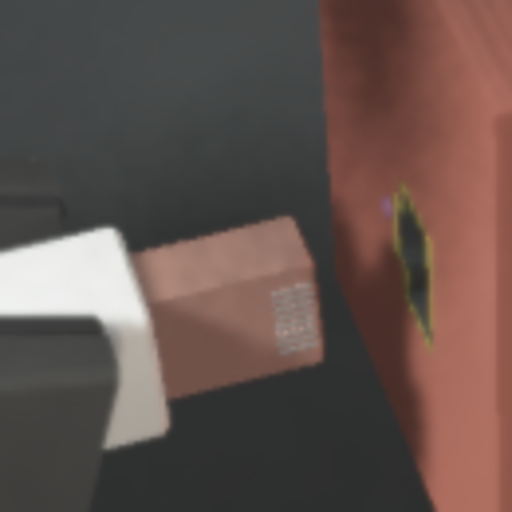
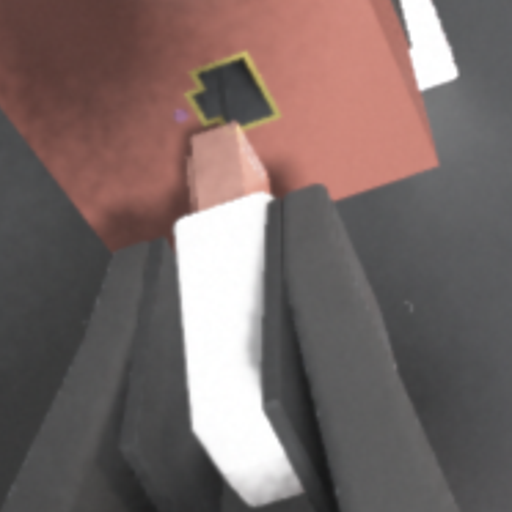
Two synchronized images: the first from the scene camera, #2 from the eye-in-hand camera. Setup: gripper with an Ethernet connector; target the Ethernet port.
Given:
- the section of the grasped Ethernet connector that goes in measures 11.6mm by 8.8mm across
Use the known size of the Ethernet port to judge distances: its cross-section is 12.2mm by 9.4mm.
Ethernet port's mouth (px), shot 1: (417, 268)
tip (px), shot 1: (309, 288)
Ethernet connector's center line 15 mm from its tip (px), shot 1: (144, 329)
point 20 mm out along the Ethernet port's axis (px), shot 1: (195, 318)
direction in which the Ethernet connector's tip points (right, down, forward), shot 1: [0.96, -0.25, 0.14]
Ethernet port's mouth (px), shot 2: (236, 94)
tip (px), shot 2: (229, 154)
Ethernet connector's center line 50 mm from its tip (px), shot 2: (268, 461)
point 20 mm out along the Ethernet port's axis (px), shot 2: (248, 196)
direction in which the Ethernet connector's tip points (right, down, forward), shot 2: [-0.12, -0.79, 0.60]
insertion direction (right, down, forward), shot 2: [-0.11, -0.78, 0.62]
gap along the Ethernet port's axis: 9.2 mm
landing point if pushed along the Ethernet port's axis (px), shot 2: (224, 109)
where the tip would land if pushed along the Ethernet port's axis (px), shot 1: (409, 265)
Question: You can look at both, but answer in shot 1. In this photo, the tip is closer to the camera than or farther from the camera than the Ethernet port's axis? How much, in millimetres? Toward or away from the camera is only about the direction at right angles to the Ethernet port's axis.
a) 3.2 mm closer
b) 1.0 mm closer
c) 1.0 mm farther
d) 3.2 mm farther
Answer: d
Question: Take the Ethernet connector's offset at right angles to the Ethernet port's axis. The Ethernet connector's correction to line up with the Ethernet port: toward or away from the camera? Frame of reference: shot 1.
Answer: Toward
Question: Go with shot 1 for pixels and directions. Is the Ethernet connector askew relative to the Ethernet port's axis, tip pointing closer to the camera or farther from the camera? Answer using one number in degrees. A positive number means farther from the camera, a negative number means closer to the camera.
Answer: -1.1
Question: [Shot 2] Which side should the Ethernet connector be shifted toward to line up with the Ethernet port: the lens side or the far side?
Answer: the lens side
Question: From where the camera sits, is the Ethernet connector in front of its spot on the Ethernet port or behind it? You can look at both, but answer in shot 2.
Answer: behind
